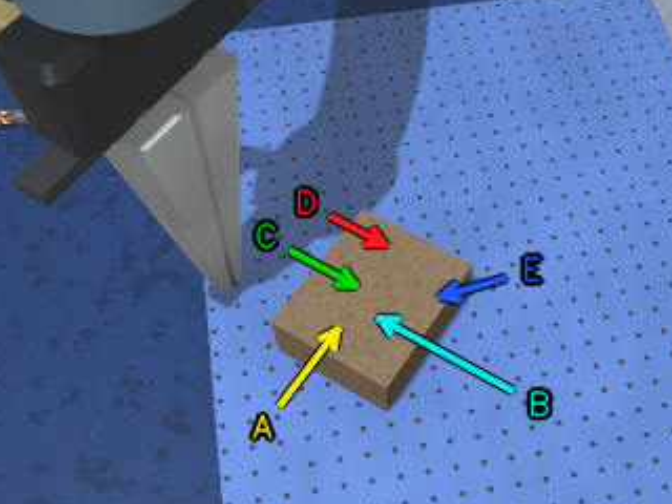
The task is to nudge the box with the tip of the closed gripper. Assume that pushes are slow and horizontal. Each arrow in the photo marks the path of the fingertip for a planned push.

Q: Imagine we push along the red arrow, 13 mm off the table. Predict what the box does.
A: It slides, and turns clockwise by about 15° (seen from above).
